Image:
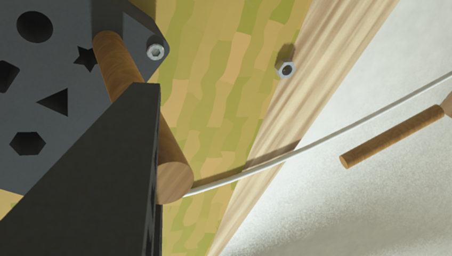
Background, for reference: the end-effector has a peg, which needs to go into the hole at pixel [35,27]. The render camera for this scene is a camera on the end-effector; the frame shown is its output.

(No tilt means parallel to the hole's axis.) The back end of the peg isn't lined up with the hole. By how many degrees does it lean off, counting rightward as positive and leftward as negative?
+3°
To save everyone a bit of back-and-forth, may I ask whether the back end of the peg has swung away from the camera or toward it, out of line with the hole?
Toward
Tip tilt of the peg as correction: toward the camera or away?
As correction, the tip should be tilted 2° toward the camera.
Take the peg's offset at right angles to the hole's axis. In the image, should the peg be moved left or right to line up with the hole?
Left
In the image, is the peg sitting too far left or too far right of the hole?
Right
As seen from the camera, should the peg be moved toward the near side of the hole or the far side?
near
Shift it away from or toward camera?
Toward
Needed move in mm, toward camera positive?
6.0 mm
